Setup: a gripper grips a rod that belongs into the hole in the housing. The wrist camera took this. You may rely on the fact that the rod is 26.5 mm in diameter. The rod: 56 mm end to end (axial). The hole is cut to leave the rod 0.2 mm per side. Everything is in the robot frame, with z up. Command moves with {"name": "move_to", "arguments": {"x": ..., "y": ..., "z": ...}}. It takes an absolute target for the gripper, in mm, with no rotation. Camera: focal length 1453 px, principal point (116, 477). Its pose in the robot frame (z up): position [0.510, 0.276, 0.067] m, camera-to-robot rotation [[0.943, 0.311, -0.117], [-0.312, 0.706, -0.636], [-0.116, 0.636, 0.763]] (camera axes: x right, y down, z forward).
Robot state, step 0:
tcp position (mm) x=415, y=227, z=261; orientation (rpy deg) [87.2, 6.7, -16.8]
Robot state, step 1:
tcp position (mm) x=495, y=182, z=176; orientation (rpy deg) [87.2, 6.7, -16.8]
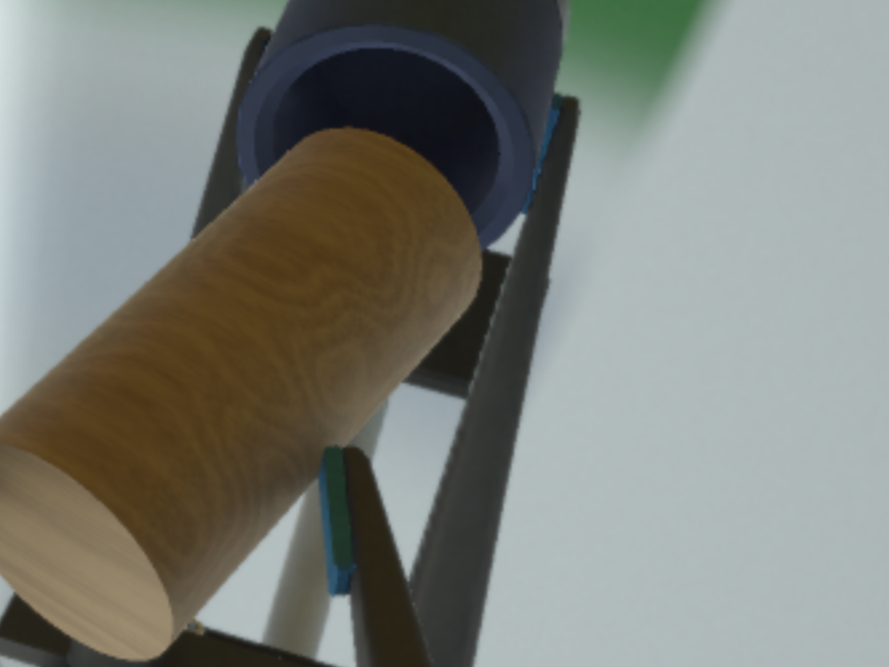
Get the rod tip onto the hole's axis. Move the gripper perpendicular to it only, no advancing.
{"name": "move_to", "arguments": {"x": 493, "y": 182, "z": 175}}
